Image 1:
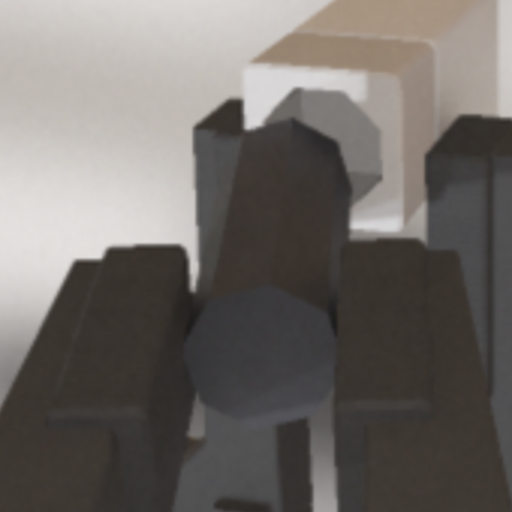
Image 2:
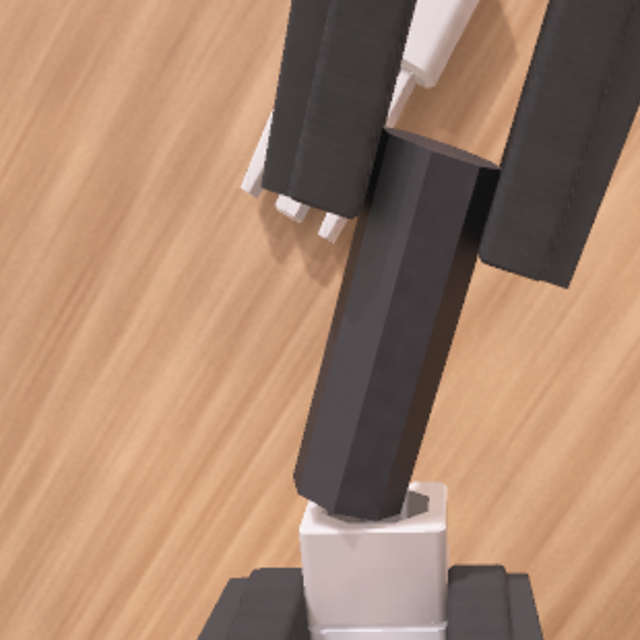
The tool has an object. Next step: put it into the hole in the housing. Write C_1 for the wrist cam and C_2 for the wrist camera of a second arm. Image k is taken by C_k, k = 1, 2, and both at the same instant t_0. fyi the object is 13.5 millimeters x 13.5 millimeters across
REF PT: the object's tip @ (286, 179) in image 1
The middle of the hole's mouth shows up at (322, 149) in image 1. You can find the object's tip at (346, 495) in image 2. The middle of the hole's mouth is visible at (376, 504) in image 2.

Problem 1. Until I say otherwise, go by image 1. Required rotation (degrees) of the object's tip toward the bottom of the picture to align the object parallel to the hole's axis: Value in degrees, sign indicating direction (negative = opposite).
0.8

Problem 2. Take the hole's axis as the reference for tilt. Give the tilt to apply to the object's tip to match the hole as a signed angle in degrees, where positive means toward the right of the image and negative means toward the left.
+18.3°

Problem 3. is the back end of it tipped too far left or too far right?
right

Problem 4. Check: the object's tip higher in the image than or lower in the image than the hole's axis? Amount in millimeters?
Lower, 3.0 mm

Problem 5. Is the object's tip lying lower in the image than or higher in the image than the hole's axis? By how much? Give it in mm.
Lower, 3.0 mm

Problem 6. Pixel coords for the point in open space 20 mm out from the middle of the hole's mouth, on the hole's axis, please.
(254, 213)

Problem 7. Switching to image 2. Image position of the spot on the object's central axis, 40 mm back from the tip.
(434, 177)

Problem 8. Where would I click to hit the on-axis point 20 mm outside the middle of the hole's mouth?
(367, 352)

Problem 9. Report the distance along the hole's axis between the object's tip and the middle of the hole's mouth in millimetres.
2.4 mm

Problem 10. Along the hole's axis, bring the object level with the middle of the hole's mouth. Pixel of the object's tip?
(347, 513)

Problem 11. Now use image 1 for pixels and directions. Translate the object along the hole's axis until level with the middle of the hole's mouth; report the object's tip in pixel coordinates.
(294, 172)

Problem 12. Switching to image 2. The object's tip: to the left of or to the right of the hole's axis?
Left

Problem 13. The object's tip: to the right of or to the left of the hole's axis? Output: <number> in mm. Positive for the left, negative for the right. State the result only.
3.7
